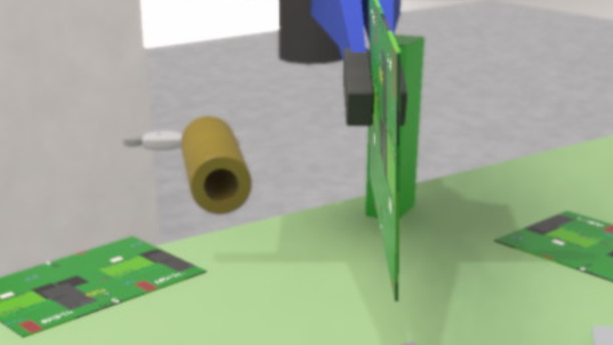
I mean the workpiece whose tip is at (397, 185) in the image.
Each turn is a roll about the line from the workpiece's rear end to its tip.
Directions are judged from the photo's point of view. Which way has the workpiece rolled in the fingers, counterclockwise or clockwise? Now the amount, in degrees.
Counterclockwise, 3°
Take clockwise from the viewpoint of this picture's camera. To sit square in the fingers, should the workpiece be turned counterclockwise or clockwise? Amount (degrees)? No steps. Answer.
Clockwise, 3°
